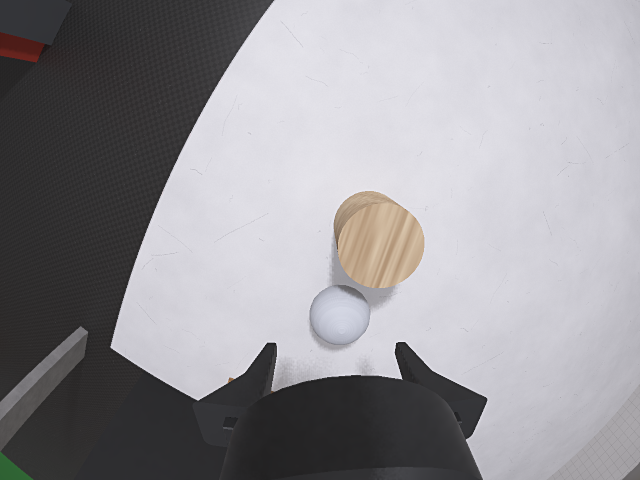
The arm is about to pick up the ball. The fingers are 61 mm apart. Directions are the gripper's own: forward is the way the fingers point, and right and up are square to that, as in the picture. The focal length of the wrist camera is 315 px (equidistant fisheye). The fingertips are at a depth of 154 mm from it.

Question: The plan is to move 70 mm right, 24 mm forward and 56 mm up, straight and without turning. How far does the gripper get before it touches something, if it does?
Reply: All the way

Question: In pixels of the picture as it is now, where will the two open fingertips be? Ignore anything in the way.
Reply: (412, 230) and (507, 232)
